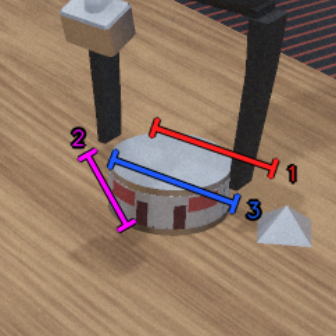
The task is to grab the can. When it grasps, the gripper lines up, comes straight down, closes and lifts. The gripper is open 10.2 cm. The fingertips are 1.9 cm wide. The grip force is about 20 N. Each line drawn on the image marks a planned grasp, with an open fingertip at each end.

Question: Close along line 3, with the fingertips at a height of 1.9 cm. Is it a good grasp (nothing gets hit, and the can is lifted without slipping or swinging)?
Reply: Yes
